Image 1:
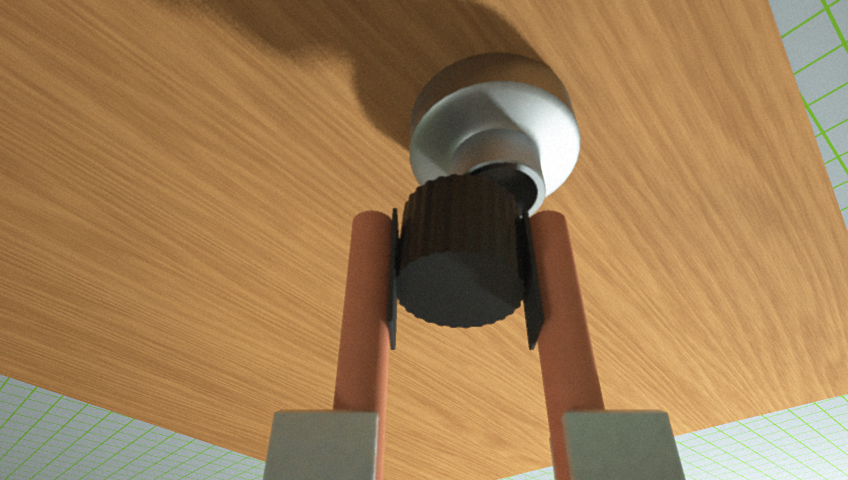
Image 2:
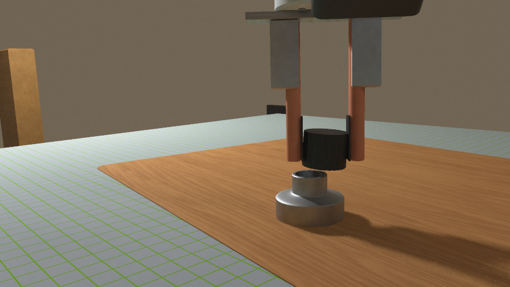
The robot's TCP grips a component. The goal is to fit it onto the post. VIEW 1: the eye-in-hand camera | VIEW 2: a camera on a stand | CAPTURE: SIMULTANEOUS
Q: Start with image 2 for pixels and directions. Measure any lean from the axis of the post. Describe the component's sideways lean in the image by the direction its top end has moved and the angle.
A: Right, 4°
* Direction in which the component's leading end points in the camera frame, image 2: [-0.04, 0.98, 0.17]
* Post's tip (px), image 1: x=499, y=196
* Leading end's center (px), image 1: x=461, y=217
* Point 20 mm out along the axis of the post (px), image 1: x=505, y=248

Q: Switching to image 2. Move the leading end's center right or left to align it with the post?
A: Left

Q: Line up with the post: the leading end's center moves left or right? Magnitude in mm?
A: Left, 11.2 mm
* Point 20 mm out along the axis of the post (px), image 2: x=309, y=148
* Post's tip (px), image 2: x=309, y=173
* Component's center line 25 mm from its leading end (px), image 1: x=459, y=286
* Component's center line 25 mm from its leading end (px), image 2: x=325, y=134
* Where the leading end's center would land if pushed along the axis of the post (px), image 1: x=460, y=203

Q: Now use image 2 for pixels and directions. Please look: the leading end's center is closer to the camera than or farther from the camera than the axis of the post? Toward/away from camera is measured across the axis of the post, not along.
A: Farther
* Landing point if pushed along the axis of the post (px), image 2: x=323, y=172
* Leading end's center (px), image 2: x=323, y=165

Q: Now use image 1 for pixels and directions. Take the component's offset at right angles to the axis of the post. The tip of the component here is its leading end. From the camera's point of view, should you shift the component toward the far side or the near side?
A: The near side

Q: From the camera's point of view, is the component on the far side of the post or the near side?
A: The far side
